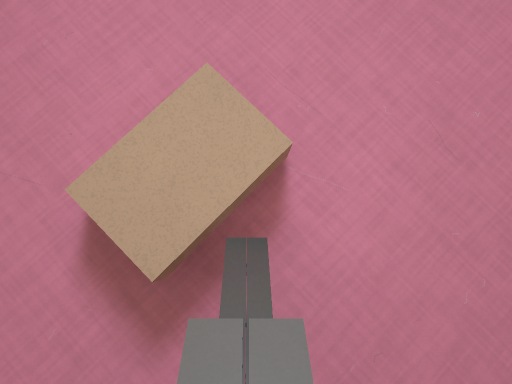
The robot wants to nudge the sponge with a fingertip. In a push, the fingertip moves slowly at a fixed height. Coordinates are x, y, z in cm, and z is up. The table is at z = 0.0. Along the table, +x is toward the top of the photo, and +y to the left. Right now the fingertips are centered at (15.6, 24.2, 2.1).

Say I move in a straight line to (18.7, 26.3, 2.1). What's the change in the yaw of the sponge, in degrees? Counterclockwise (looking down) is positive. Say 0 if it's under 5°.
0

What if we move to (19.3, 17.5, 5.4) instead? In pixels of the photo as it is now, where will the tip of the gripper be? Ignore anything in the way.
(399, 165)
